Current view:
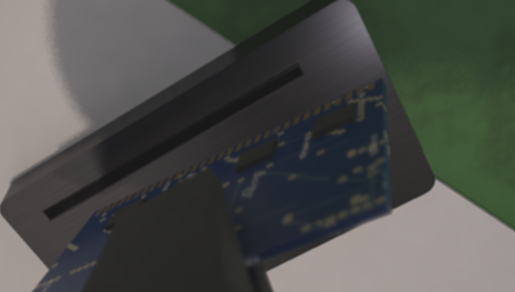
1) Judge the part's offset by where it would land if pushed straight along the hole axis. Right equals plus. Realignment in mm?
-12.1 mm

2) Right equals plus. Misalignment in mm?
12.1 mm

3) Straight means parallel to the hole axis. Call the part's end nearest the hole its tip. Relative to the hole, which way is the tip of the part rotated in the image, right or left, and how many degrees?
Right, 14 degrees

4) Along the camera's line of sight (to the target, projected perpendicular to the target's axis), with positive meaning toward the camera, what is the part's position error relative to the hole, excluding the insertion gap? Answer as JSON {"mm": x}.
{"mm": 4.4}
